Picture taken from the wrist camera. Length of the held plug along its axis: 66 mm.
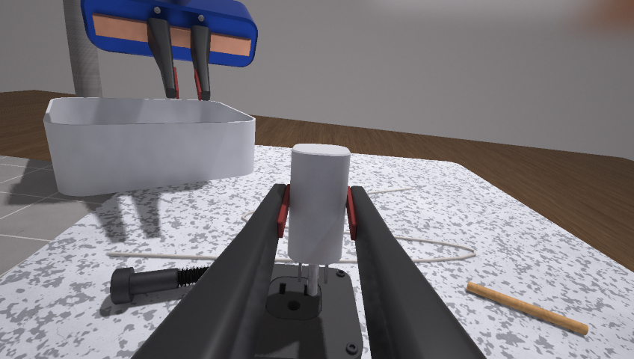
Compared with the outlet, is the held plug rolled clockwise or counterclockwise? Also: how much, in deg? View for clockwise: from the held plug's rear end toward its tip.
3° clockwise
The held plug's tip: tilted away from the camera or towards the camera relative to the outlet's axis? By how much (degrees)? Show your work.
If it were straight, the held plug would be seen about 50° from end-on
It's seen about 56° from end-on
Its rear end leans 56 - 50 = 6° away from the camera, so its tip points towards the camera
=> 6° towards
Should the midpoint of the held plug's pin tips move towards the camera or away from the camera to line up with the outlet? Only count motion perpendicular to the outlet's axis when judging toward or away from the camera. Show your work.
Tip at (312, 285), outlet at (294, 296)
Gap along the axis ≈ 10.1 mm
Pushed straight in, it lands at (310, 302)
Its miss has a component of 4.3 px towards the camera
Scale that way ≈ 1.47 px/mm
Offset = 4.3 / 1.47 = 2.9 mm
=> Away
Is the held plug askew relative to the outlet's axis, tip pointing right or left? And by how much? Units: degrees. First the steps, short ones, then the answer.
Tip at (312, 285)
50 mm back along its center line: (318, 184)
If it were straight, that would be at (324, 189)
The difference has a component of 5.6 px left
At about 2.35 px/mm, that's 5.6 / 2.35 = 2.4 mm
Its rear end leans asin(2.4 / 50) = 3° that way, so its tip points right
=> 3° right
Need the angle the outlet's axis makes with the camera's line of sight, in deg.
48
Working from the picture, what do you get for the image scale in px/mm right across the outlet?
2.0
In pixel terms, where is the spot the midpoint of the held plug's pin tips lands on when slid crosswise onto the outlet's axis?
(296, 279)
